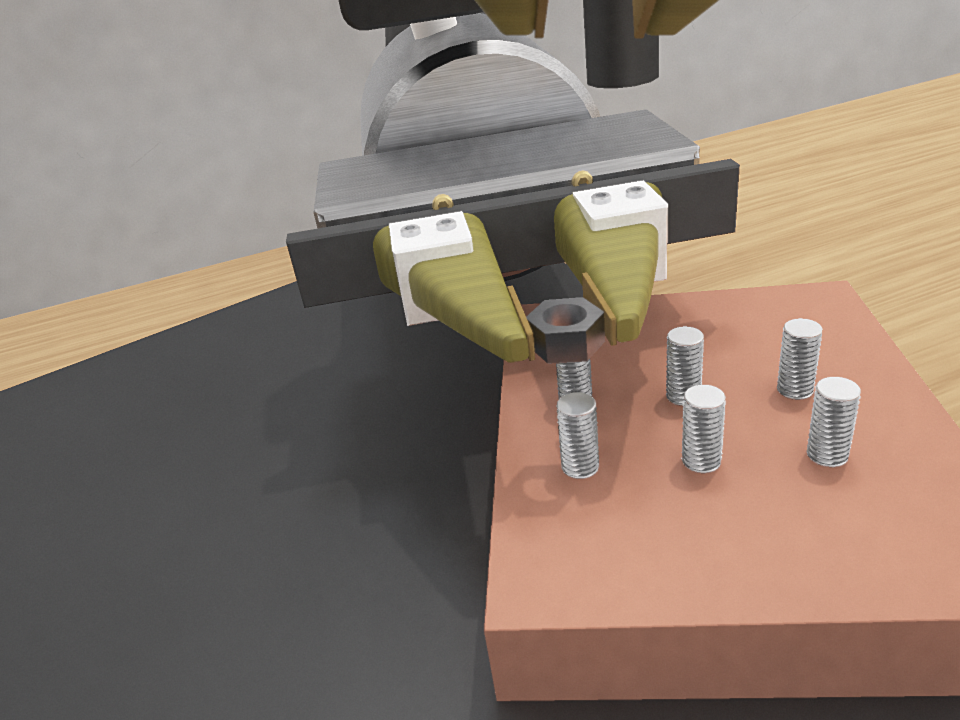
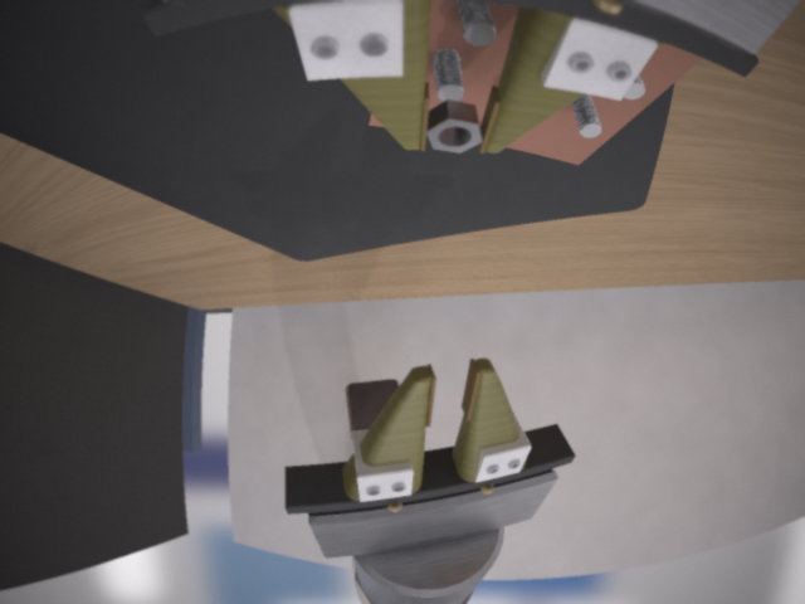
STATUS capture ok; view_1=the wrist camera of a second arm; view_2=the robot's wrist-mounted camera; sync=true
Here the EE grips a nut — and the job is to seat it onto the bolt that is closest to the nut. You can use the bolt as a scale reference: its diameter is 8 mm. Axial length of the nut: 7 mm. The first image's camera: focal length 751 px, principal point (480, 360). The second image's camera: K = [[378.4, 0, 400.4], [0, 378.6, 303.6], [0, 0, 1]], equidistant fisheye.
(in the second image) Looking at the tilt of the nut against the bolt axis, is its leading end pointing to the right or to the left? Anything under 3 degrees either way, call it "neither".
neither
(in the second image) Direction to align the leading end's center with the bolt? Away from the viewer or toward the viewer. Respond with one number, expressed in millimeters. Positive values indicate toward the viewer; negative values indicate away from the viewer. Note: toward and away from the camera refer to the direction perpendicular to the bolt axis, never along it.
-3
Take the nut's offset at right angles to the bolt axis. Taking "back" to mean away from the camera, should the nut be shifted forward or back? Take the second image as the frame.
back
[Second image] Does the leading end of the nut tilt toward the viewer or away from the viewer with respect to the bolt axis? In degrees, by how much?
0 degrees
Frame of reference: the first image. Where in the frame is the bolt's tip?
(576, 403)
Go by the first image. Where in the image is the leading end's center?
(566, 345)
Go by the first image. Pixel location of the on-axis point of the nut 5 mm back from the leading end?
(565, 323)
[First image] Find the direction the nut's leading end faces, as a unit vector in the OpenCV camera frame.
[0.12, 0.84, 0.53]
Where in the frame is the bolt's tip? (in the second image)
(450, 93)
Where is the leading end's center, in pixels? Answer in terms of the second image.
(453, 116)
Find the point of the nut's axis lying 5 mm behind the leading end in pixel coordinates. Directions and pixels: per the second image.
(454, 131)
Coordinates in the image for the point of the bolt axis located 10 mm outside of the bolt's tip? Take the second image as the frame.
(452, 120)
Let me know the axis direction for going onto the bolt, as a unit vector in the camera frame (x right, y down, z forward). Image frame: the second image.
[0.00, -0.98, 0.21]
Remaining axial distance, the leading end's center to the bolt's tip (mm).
12 mm
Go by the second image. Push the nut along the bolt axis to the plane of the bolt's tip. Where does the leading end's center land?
(450, 86)
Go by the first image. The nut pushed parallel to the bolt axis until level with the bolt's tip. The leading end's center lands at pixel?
(569, 394)
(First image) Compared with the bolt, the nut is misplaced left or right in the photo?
Left
